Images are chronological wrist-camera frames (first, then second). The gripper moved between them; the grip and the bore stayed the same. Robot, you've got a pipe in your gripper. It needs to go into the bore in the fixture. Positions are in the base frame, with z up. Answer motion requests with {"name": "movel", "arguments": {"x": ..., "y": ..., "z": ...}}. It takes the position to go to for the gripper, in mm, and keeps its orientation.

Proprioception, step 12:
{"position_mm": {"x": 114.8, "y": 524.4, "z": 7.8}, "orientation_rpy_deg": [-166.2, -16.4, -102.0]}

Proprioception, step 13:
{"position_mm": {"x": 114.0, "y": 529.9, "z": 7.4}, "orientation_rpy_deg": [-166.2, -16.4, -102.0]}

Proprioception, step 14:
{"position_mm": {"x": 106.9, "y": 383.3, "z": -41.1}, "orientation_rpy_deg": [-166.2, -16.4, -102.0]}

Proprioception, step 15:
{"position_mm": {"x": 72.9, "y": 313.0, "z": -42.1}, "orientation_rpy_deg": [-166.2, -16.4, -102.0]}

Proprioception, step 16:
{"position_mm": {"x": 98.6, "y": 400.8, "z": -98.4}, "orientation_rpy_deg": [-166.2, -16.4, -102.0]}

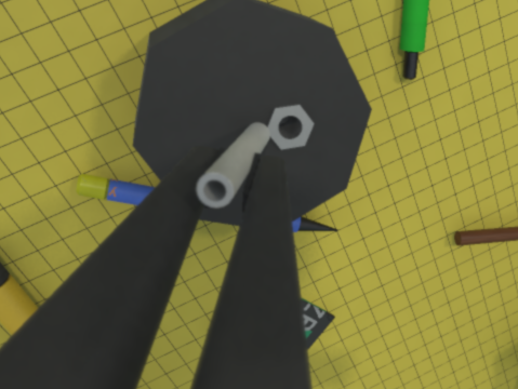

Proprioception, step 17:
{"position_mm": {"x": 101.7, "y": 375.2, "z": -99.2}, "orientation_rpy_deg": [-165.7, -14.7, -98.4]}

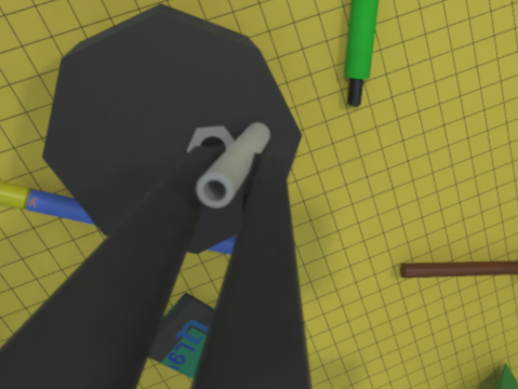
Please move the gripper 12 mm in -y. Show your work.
Now at {"x": 101.7, "y": 375.2, "z": -99.2}
Move by {"x": 0.0, "y": -12.0, "z": 0.0}
x: 101.7 + 0.0 = 101.7
y: 375.2 - 12.0 = 363.2
z: -99.2 + 0.0 = -99.2
Final answer: {"name": "movel", "arguments": {"x": 101.7, "y": 363.2, "z": -99.2}}

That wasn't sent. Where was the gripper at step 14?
{"x": 106.9, "y": 383.3, "z": -41.1}
